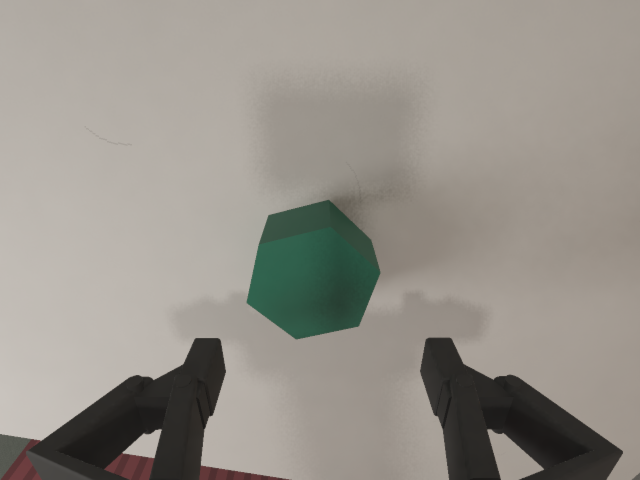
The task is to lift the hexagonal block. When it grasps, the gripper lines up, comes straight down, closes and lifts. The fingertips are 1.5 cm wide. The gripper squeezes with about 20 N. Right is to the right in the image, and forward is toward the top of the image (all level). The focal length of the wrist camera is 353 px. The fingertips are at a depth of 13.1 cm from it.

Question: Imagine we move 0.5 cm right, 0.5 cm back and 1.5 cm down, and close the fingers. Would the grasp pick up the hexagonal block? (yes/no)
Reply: no

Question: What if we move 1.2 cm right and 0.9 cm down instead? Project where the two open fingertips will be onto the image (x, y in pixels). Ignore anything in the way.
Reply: (259, 337) and (446, 337)
